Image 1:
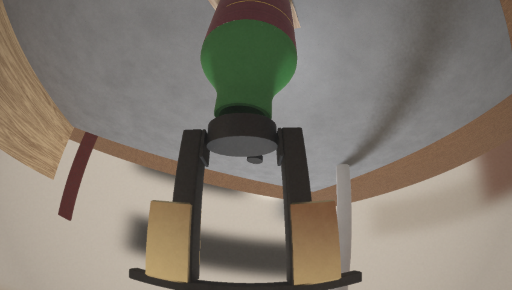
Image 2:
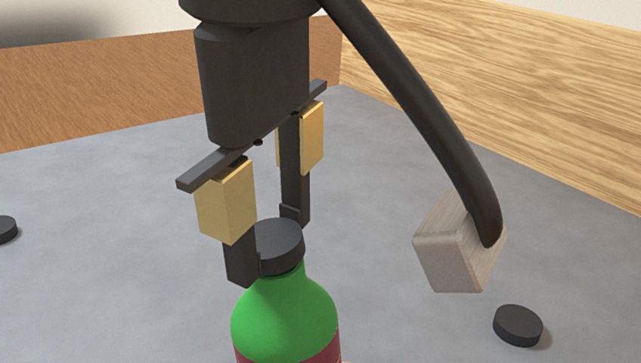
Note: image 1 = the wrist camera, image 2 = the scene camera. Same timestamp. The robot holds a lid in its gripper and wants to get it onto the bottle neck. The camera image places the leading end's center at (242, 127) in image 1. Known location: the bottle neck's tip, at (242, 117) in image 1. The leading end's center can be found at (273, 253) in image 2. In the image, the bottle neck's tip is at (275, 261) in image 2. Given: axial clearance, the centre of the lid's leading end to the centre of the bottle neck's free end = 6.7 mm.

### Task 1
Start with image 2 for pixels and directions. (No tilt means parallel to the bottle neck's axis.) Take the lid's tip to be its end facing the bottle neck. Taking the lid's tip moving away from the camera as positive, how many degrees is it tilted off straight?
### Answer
2°
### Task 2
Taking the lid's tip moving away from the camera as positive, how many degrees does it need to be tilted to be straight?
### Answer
-2°
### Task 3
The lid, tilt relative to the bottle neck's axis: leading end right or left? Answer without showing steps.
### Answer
right
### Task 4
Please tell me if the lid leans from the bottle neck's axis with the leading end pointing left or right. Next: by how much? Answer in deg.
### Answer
right, 5°
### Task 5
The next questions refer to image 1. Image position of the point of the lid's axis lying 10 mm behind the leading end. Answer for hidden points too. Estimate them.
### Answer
(242, 143)
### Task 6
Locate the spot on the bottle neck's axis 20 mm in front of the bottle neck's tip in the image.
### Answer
(239, 148)
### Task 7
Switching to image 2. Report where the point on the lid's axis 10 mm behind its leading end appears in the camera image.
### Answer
(270, 241)
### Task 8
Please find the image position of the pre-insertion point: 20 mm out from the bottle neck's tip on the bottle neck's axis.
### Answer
(271, 236)
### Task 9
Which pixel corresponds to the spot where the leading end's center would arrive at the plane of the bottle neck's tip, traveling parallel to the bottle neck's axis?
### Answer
(274, 262)
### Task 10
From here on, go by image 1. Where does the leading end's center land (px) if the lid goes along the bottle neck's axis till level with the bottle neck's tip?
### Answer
(243, 118)
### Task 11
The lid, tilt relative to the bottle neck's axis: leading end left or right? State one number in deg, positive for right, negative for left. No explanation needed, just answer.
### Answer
-5
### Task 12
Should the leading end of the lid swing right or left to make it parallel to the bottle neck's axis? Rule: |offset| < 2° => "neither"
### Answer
right
